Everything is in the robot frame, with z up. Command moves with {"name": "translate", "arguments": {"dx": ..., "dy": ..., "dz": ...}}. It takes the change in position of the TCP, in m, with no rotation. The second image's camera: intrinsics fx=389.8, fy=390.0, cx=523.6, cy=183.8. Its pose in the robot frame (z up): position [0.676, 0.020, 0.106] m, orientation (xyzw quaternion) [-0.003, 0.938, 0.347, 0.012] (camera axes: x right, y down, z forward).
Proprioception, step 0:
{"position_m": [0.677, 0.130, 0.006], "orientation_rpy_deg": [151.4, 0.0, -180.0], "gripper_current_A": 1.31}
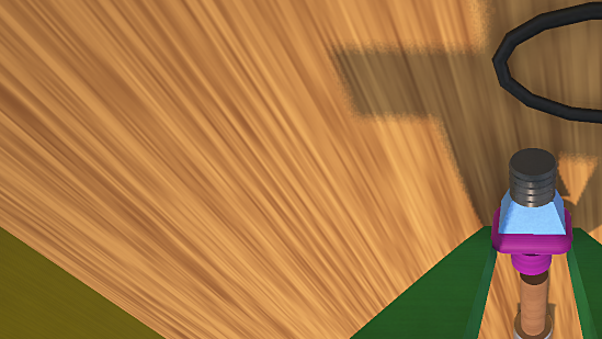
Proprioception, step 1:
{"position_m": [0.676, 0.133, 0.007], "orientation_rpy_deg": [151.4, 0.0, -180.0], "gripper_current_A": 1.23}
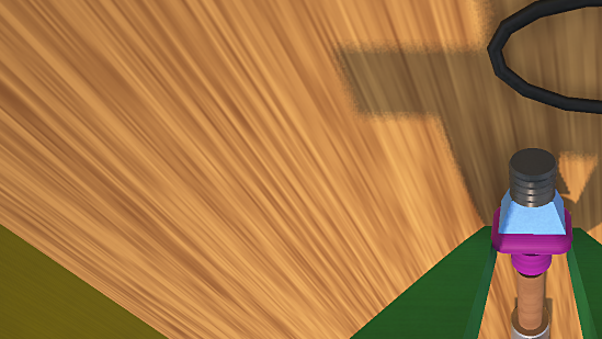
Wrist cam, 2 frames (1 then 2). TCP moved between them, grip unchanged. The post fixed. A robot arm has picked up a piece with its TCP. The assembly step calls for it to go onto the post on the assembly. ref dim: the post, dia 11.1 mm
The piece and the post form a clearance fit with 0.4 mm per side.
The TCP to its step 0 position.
{"name": "translate", "arguments": {"dx": 0.001, "dy": -0.003, "dz": -0.001}}

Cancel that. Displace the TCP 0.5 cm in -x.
{"name": "translate", "arguments": {"dx": -0.005, "dy": 0.000, "dz": 0.000}}
